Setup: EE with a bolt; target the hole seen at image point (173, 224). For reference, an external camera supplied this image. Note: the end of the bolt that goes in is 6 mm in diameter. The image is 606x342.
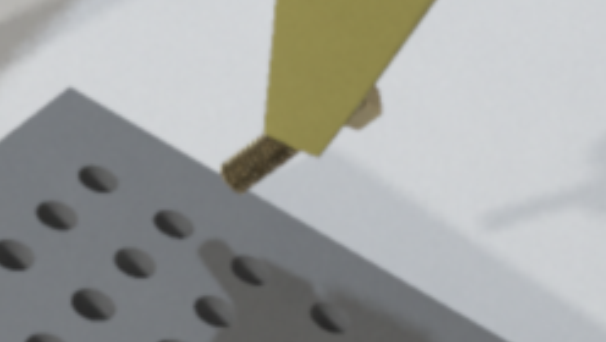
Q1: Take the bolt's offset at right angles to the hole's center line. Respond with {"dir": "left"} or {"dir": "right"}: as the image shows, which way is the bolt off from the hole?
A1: {"dir": "right"}
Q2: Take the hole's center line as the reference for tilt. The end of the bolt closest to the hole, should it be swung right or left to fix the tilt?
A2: It should be swung right.
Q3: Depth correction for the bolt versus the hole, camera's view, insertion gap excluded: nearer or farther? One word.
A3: nearer
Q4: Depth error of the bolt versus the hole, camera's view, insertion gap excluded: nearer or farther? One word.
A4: farther
